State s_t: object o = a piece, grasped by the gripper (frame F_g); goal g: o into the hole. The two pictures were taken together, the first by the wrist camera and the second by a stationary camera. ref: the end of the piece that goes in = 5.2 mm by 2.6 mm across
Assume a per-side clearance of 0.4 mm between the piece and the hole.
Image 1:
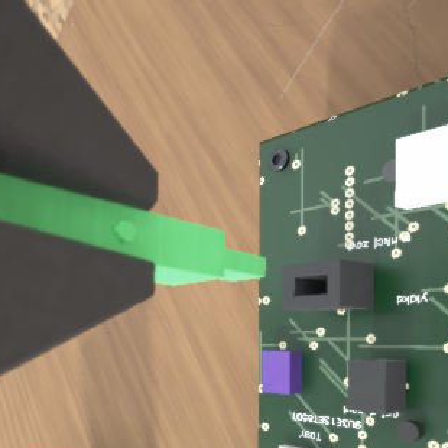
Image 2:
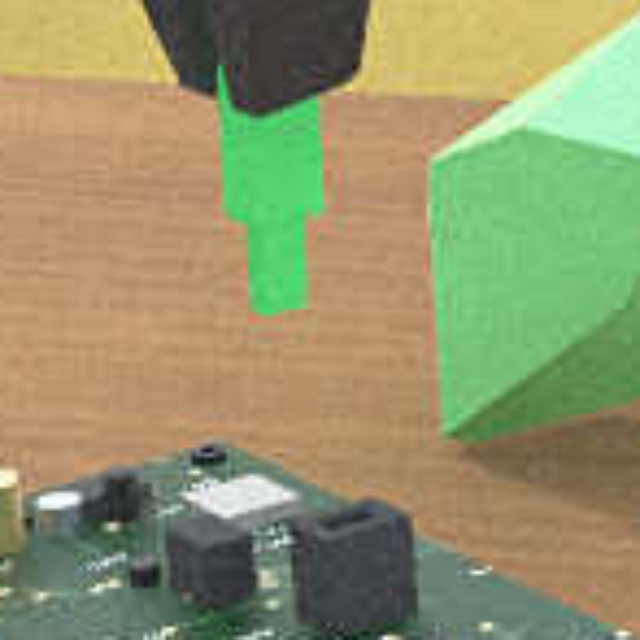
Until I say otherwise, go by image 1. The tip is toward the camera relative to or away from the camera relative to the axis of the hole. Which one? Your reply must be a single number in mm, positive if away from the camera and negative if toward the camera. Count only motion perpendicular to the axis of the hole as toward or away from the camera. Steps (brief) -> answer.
Image 1: tip at [249, 270], hole at [309, 285]
Image 2: tip at [279, 308], hole at [349, 518]
Let g be the gap along the axis, d the offset away from image 1's camera, and s the offset downward in image 1
s ≈ -1.4 mm
In image 1 it looks 7.6 mm out along the axis: 0.53 g + 0.85 d + 0.01 s = 7.6
In image 2 it looks 21.9 mm out along the axis: 0.94 g + 0.12 d + 0.33 s = 21.9
Solving: g = 24.6 mm, d = -6.4 mm
Answer: -6.4
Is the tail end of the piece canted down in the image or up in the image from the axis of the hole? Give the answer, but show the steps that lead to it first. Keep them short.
Tip at [249, 270]
30 mm back along its center line: [66, 233]
If it were straight, that would be at [65, 251]
The difference has a component of 18.1 px up in the image
At about 9.82 px/mm, that's 18.1 / 9.82 = 1.8 mm
Its tail end leans asin(1.8 / 30) = 3° that way, so its tip points down in the image
Answer: up
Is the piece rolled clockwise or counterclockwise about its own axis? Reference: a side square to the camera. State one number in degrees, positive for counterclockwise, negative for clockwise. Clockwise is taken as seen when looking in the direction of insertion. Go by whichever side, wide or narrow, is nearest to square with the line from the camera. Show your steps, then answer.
Across its tip, its midline runs from [249, 279] to [249, 260]
Square to the camera, that would run from [247, 279] to [252, 260]
So it's rolled about 17° counterclockwise
Answer: 17
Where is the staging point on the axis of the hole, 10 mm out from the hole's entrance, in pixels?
[273, 282]
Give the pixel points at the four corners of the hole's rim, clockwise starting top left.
[293, 277], [326, 274], [326, 293], [293, 296]
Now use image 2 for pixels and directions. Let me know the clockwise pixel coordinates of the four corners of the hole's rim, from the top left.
[316, 521], [365, 507], [381, 515], [333, 529]
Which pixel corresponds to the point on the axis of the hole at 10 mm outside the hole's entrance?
[342, 428]
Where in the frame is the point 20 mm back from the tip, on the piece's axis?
[269, 119]
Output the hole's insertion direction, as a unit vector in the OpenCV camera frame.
[0.03, 0.95, 0.31]
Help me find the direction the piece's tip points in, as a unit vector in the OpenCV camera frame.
[-0.01, 0.94, 0.35]
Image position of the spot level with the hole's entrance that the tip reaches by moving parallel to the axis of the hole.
[298, 534]
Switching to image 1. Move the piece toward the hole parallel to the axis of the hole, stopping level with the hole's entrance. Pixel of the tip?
[347, 280]
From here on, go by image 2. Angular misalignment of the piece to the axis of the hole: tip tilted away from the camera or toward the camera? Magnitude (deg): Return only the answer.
away, 3°
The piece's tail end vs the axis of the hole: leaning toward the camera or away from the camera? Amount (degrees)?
toward, 3°
